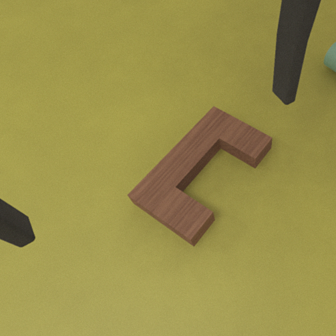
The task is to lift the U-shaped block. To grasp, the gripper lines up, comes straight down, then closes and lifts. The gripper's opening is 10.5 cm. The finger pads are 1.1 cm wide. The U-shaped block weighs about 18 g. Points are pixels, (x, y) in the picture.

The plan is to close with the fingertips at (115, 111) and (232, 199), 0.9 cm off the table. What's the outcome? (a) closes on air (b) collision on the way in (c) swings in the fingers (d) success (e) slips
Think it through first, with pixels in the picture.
Way in: clear.
The fingers overlap it by 0.3 cm from their tips.
Width at the pads: 1.9 cm
Once gripped, the pads press on it head-on.
Weight: about 18 g
Center of mass: (199, 166), 1.1 cm horizontally from the middle of where it's gripped
The pads can hold that.
Answer: d
